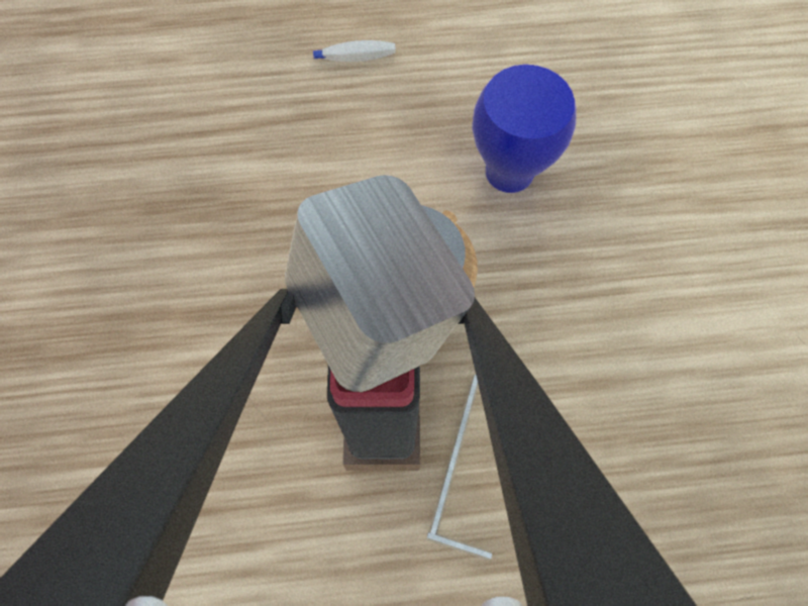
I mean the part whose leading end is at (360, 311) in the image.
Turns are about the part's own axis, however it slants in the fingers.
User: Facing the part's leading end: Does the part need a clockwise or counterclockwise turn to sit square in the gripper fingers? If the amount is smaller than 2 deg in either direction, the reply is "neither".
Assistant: Counterclockwise

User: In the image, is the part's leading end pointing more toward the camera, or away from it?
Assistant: Away
